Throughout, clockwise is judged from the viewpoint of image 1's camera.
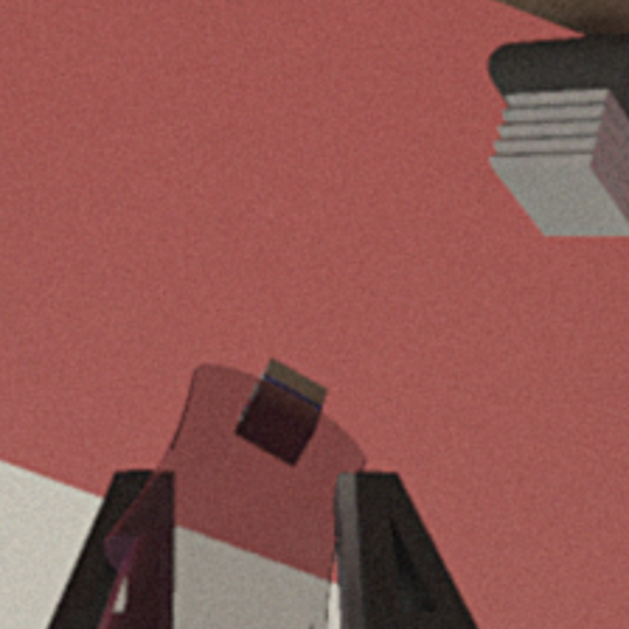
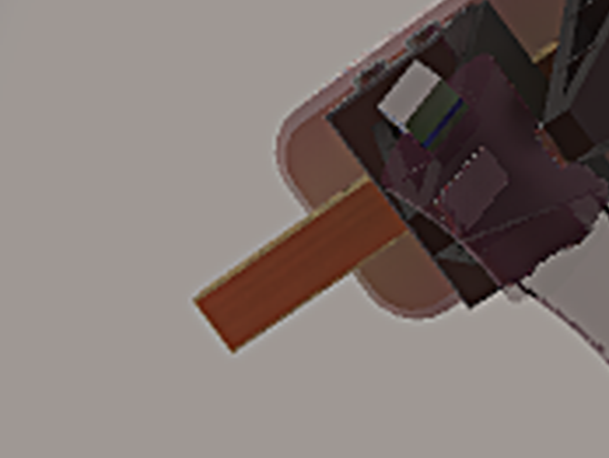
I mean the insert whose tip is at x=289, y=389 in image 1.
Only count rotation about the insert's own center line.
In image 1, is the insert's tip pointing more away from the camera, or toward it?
Away
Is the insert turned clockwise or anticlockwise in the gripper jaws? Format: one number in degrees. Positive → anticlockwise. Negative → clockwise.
-27
